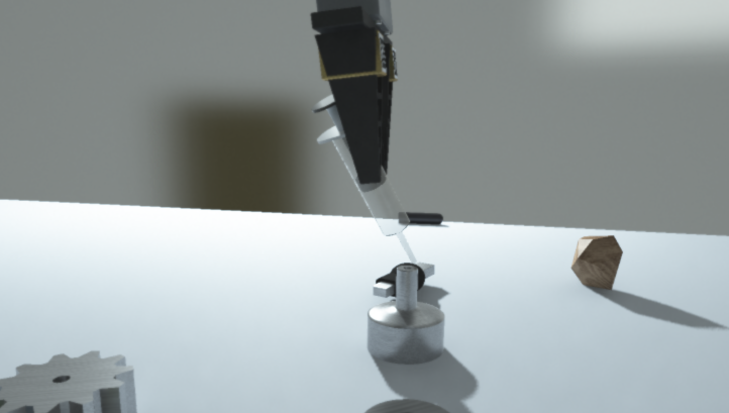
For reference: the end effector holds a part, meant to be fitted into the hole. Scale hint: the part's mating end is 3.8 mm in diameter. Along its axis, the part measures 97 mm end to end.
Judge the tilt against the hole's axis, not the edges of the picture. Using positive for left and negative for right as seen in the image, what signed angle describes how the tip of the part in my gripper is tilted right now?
-25.5°

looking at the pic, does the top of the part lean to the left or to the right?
left

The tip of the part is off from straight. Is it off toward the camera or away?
away

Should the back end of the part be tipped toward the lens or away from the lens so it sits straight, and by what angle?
Away from the lens, 17.7°

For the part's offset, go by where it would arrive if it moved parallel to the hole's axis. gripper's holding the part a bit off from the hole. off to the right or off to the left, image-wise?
to the right

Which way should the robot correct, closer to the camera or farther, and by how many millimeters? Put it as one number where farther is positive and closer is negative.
-7 mm
